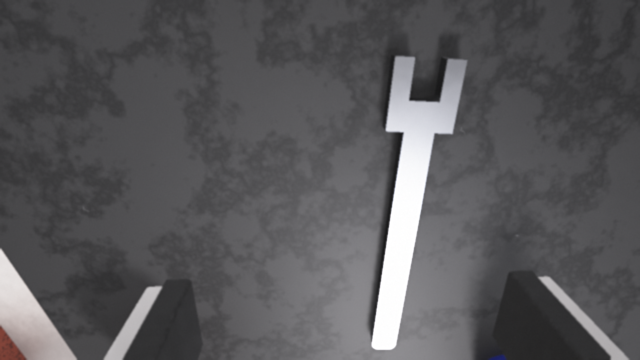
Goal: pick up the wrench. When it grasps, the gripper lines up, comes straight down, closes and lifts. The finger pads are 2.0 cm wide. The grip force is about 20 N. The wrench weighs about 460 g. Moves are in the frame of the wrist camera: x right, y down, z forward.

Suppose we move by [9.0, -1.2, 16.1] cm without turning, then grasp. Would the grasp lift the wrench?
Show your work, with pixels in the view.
Open fingertips: [400, 212] and [510, 210]
Their height above the table: 0.5 cm
Way in: a finger hits the wrench at [392, 230].
Answer: No
